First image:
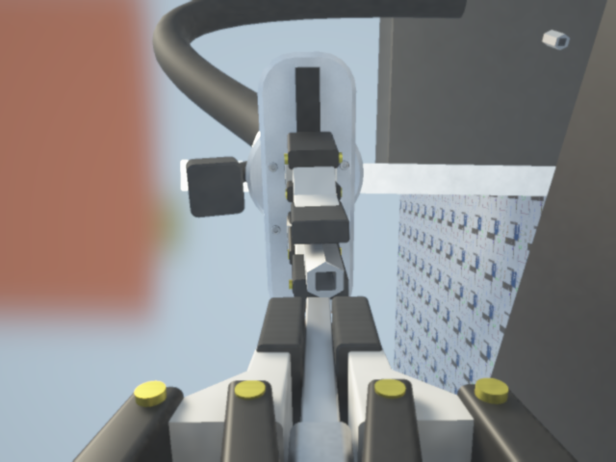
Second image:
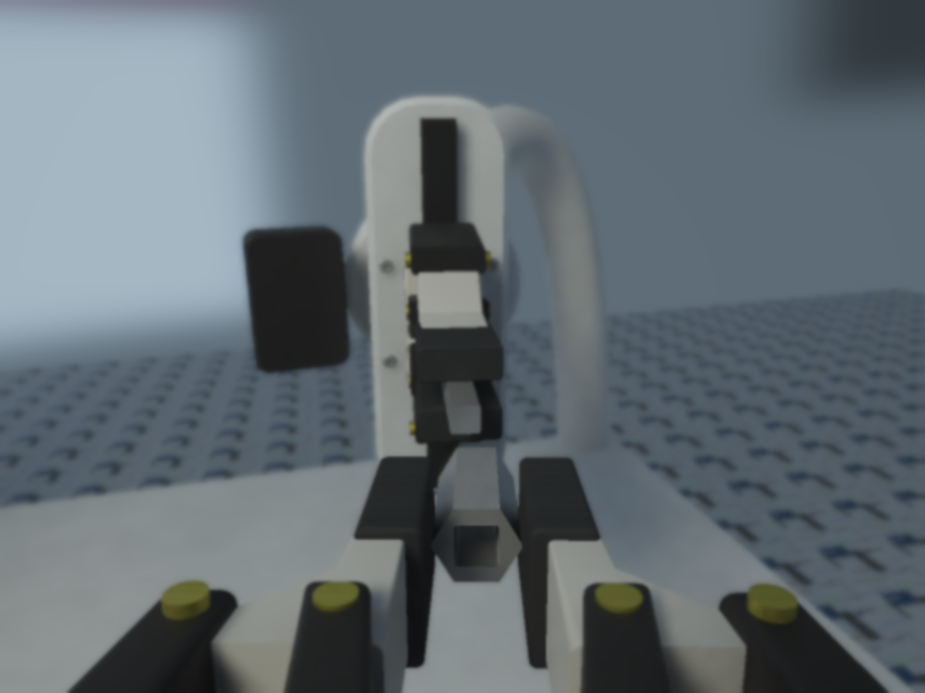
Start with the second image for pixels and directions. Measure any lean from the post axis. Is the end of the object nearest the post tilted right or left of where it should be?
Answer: right
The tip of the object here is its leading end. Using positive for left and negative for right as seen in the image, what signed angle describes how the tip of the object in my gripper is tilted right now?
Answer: -5°
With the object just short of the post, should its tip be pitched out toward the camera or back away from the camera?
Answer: Out toward the camera
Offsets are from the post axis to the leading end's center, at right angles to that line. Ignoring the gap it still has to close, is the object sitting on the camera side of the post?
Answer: No
